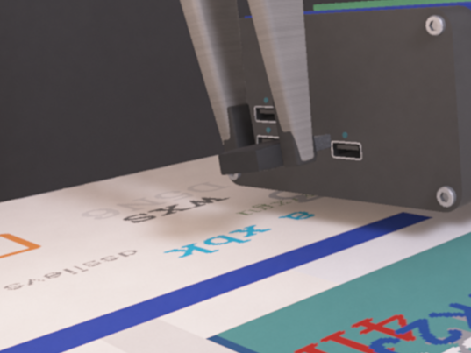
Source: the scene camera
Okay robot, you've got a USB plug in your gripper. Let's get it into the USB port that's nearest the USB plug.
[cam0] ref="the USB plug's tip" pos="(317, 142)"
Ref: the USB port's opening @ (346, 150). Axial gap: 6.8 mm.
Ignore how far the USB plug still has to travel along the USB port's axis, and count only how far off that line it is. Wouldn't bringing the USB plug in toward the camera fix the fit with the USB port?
Yes

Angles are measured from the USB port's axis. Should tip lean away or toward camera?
toward

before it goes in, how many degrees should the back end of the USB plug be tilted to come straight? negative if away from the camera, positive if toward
-3.2°

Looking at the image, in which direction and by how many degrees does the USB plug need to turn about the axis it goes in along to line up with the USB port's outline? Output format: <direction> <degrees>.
clockwise 8.3

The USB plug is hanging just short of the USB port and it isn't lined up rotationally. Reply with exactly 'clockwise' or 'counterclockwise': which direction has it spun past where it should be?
counterclockwise

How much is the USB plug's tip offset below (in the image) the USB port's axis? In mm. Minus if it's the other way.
-5
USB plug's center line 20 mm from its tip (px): (279, 152)
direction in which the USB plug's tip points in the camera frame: [0.59, -0.08, 0.80]
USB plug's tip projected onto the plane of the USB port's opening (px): (330, 138)
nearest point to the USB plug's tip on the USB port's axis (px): (333, 154)
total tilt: 3.2°
